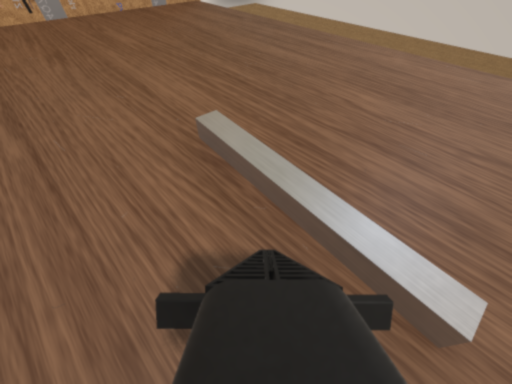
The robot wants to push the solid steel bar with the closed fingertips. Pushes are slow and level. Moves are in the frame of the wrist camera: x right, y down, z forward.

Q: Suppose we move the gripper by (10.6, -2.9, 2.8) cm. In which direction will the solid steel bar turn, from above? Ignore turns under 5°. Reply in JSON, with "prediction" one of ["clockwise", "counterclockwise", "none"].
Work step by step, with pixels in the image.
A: The push goes from (267, 259) to (400, 211).
In the image, it goes mostly right.
The center of mass is at (291, 190). Projected to the push's height, it's at (292, 186).
The push's line passes below the center of mass.
Pushing right, below the center of mass, turns it counterclockwise.
Answer: {"prediction": "counterclockwise"}
